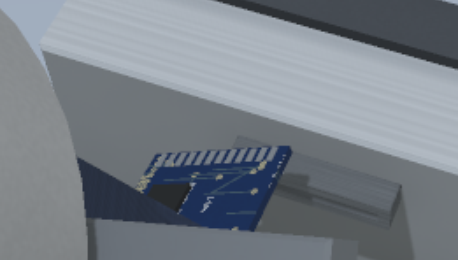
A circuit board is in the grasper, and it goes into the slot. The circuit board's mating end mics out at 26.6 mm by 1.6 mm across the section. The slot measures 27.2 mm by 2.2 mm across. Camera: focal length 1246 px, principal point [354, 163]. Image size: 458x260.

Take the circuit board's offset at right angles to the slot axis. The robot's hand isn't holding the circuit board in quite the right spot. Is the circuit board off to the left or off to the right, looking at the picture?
It's off to the left.

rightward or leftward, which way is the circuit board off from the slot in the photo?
leftward

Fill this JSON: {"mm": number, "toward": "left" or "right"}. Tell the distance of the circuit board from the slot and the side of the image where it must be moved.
{"mm": 16.6, "toward": "right"}

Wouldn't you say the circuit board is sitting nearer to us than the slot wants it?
Yes

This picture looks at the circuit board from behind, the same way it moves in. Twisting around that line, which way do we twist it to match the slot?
Clockwise.

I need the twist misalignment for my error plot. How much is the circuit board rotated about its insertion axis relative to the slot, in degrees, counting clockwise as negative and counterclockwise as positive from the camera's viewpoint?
23°

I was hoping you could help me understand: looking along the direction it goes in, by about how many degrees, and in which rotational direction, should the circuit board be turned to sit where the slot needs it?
23° clockwise

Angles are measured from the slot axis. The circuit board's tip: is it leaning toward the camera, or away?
away

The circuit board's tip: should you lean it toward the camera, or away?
toward
